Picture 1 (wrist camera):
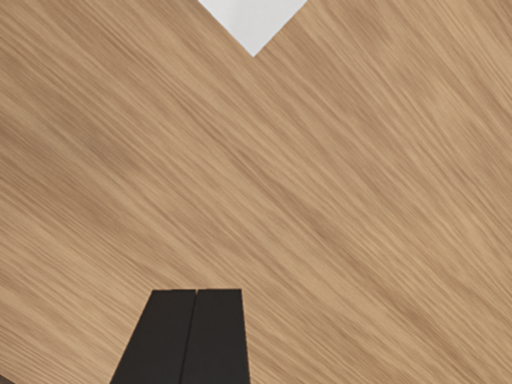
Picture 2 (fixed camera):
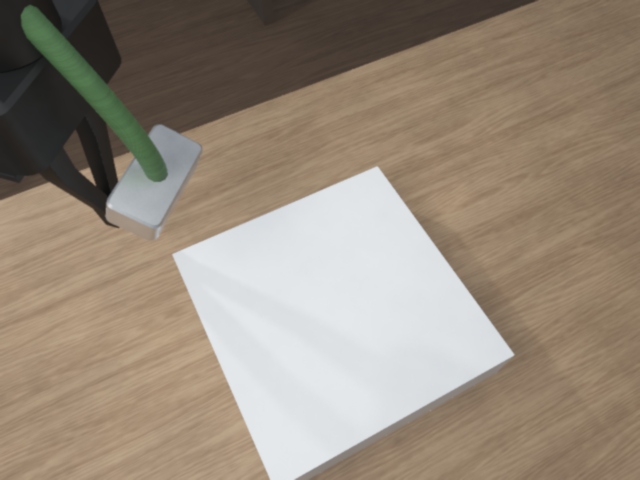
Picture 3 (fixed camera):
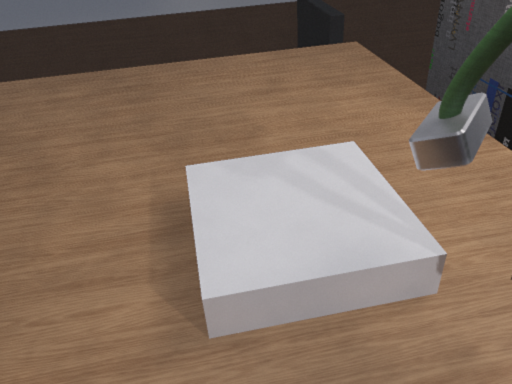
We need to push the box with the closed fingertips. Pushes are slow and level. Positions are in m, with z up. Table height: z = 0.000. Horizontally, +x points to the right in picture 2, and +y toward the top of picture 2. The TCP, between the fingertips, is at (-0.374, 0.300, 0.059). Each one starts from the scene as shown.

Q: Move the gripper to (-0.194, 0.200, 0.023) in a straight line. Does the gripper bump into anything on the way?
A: Yes.

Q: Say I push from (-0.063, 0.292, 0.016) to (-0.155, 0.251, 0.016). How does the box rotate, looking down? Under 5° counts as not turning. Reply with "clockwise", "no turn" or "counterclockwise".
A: no turn

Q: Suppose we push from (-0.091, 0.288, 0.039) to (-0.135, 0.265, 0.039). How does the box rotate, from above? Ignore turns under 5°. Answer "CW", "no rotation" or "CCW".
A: no rotation

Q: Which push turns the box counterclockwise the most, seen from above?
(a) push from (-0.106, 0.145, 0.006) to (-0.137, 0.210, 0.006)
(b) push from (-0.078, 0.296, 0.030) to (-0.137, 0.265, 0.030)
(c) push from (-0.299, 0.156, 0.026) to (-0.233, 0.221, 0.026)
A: (a)

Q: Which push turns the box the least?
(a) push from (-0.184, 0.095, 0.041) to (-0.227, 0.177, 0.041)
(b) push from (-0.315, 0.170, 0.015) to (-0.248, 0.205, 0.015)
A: (b)

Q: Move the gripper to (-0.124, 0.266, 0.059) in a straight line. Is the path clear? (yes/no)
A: yes
